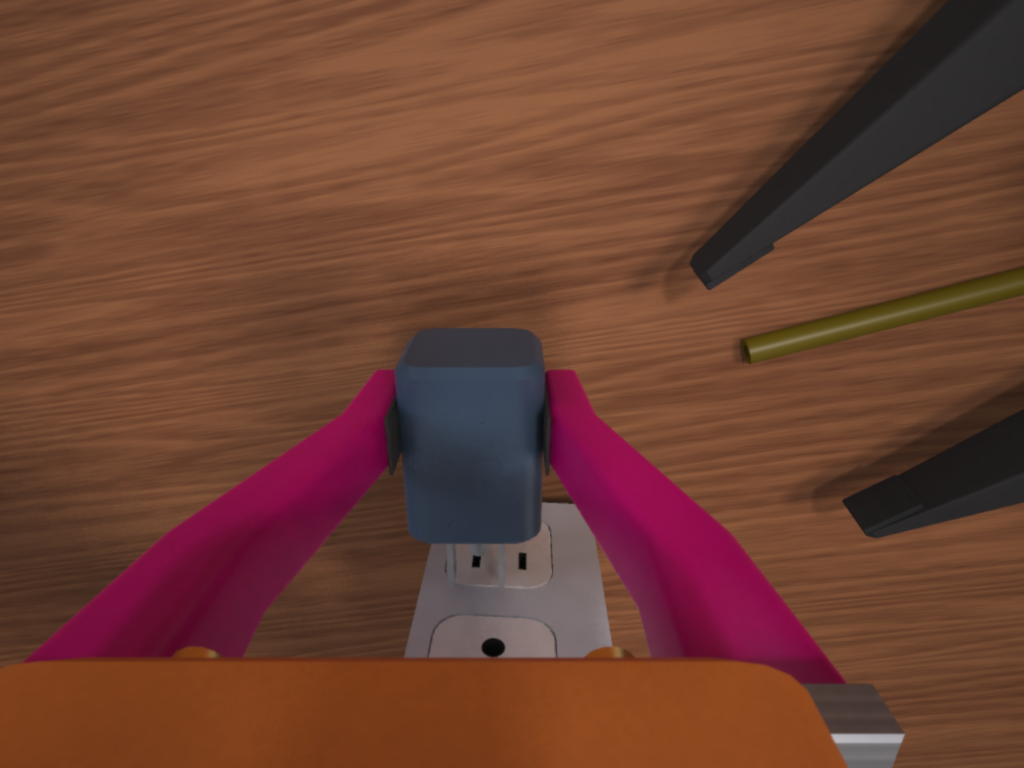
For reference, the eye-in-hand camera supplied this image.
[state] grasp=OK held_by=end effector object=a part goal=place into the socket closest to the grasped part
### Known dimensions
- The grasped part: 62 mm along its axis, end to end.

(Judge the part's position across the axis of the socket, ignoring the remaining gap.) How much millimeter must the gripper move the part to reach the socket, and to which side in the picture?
6 mm to the right
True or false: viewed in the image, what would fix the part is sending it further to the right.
True
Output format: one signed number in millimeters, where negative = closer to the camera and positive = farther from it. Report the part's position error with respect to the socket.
-11
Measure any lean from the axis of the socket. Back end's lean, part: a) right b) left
b
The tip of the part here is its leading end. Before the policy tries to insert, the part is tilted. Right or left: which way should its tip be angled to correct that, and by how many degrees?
Left, 2.1 degrees
